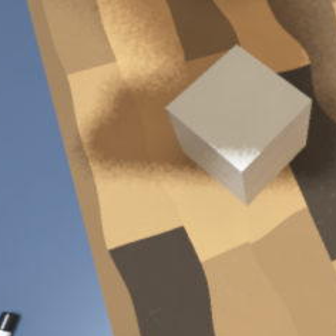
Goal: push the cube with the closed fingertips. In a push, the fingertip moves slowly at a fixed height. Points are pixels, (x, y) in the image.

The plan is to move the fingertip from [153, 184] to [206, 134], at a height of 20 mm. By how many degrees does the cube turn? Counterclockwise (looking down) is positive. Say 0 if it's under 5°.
-23
